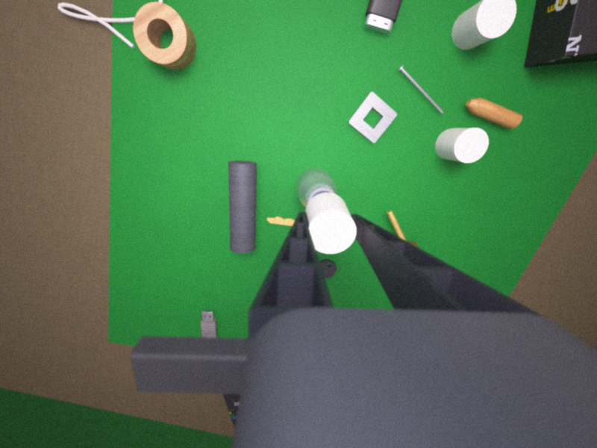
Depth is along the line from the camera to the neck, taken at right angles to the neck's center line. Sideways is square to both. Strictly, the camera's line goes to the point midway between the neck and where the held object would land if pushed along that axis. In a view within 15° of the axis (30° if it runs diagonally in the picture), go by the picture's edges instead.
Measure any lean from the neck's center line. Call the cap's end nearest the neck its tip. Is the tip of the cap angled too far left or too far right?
Too far right
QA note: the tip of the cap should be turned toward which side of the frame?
Left
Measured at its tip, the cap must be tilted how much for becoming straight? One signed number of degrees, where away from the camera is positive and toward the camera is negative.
+6°
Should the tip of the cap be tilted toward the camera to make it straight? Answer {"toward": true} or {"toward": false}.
{"toward": false}
